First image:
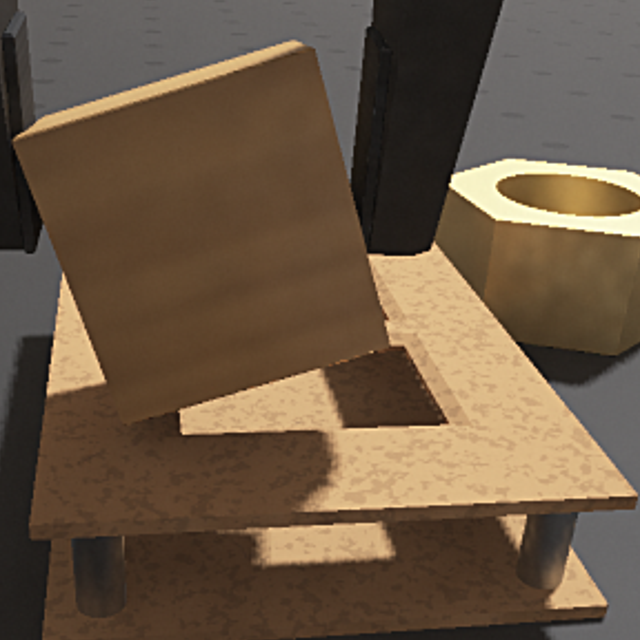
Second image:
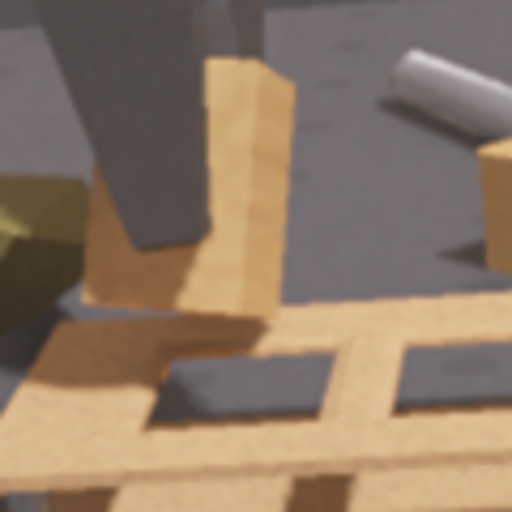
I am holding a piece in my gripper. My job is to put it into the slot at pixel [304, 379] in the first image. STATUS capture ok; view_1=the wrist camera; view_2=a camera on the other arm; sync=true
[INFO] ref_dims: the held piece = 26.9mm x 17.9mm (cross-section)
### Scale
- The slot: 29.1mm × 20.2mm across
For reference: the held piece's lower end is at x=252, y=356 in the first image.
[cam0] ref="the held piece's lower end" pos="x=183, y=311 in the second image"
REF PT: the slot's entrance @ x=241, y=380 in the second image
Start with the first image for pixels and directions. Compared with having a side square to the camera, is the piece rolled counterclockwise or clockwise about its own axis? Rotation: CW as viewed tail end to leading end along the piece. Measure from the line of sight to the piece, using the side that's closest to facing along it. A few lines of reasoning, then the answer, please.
Across its leading end, its midline runs from x=129, y=393 to x=375, y=320
Square to the camera, that would run from x=129, y=395 to x=374, y=318
So it's rolled about 3° clockwise
So: Clockwise

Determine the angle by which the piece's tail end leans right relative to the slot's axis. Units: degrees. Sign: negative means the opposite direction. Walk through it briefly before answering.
Leading end at x=252, y=356
20 mm back along its center line: x=192, y=170
If it were straight, that would be at x=258, y=167
The difference has a component of 66.9 px left
At about 10.51 px/mm, that's 66.9 / 10.51 = 6.4 mm
Its tail end leans asin(6.4 / 20) = 19° that way, so its leading end points right
So: -19

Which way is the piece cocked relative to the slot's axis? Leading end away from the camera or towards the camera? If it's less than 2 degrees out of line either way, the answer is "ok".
Towards

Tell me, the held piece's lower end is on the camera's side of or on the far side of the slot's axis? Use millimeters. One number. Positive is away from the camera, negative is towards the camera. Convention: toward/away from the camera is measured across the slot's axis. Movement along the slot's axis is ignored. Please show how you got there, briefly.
The first image: leading end at x=252, y=356, slot at x=304, y=379
The second image: leading end at x=183, y=311, slot at x=241, y=380
Let g be the gap along the axis, d the offset away from the first image's camera, and s the offset to the right in the first image
s ≈ -5.8 mm
In the first image it looks 2.0 mm out along the axis: 0.89 g + 0.46 d + 0.01 s = 2.0
In the second image it looks -5.8 mm across the axis (right is positive): 0.95 d - 0.3 s = -5.8
Solving: g = 6.4 mm, d = -7.9 mm
So: -7.9
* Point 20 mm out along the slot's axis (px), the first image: x=314, y=211
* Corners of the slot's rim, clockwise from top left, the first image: x=172, y=344, x=404, y=339, x=451, y=418, x=181, y=427
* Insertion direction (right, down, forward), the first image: [-0.05, 0.86, 0.50]
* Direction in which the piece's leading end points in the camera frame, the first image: [0.27, 0.87, 0.40]
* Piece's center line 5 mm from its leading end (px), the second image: x=186, y=268
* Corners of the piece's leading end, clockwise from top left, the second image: x=81, y=303, x=240, y=315, x=277, y=319, x=131, y=308
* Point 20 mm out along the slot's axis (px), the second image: x=223, y=210
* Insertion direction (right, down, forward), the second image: [0.10, 0.97, 0.20]
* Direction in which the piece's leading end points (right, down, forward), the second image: [-0.08, 0.99, -0.08]
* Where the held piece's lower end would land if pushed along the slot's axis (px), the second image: x=188, y=365
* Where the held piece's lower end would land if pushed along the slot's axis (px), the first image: x=250, y=410

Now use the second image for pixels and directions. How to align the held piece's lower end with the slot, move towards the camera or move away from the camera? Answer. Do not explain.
Towards

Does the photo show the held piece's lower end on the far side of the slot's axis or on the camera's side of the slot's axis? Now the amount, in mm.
Far side, 8.0 mm
